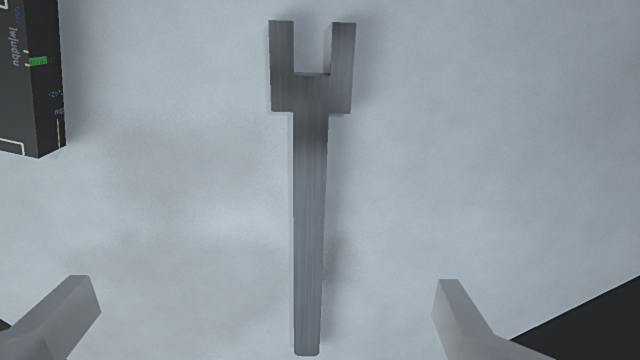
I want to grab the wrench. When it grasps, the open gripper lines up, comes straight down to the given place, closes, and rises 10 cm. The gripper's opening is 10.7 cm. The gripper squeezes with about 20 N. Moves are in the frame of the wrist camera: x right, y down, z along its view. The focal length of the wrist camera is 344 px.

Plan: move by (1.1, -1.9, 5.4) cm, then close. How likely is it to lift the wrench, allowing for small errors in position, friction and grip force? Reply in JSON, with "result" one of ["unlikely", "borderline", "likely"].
{"result": "unlikely"}

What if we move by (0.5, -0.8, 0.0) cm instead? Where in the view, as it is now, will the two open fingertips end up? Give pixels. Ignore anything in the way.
(113, 268) and (451, 271)

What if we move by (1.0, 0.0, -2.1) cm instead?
(80, 321) and (498, 326)

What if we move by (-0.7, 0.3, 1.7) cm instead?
(108, 288) and (400, 291)

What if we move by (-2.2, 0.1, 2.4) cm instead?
(78, 278) and (356, 281)

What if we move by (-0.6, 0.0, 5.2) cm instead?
(154, 257) and (383, 260)

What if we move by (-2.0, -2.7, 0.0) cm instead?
(32, 210) and (371, 214)

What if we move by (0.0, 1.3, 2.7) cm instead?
(141, 305) and (412, 308)
